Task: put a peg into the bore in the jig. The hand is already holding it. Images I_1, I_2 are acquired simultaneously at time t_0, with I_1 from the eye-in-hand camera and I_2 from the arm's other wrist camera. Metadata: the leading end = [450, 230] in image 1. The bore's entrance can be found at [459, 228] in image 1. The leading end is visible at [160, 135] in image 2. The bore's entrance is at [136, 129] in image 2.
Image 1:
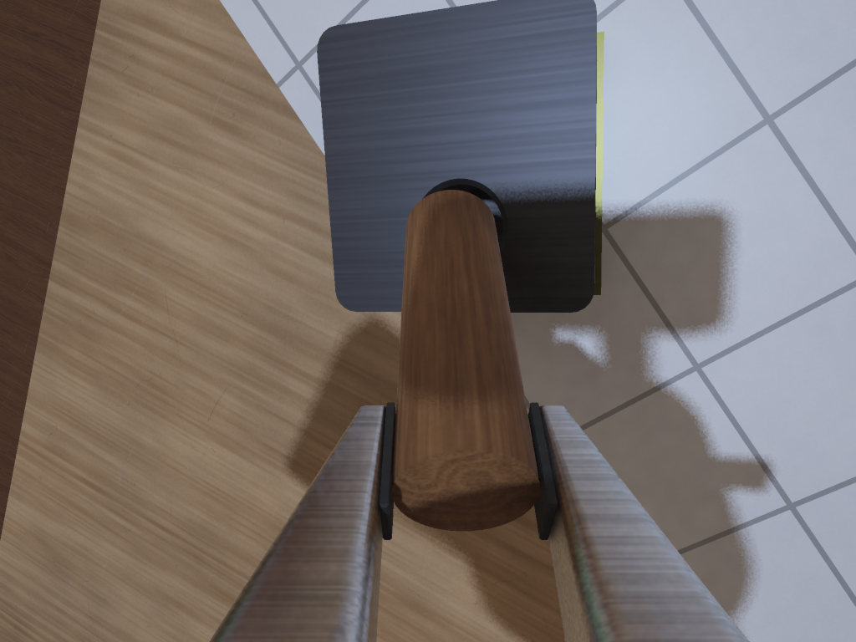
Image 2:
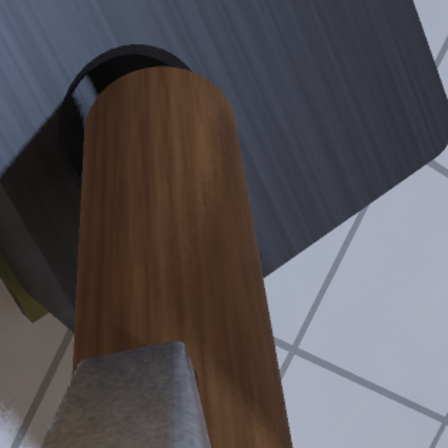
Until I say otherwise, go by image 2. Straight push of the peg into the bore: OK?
No. Tilt the peg's back end 31° up in the image and 15° away from the camera, pivoting on its leading end. Then guide it straight in.

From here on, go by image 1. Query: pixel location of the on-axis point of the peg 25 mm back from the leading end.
[454, 299]

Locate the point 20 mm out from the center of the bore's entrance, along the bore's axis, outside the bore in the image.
[437, 231]

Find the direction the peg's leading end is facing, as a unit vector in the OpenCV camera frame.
[0.00, -0.66, 0.75]

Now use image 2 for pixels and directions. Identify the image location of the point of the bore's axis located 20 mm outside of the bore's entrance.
[199, 144]

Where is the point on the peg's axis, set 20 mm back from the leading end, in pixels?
[165, 226]

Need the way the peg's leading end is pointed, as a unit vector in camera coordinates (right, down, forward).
[0.00, -0.66, 0.75]

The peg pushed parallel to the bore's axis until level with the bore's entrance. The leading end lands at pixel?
[135, 129]

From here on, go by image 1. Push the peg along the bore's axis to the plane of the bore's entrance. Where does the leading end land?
[459, 228]

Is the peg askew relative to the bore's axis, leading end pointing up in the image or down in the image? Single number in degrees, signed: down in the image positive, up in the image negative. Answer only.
-30

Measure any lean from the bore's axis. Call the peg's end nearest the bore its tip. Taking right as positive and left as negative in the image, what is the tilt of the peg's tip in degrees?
-14°

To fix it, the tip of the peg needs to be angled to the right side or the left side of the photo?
It needs to be angled to the right side.
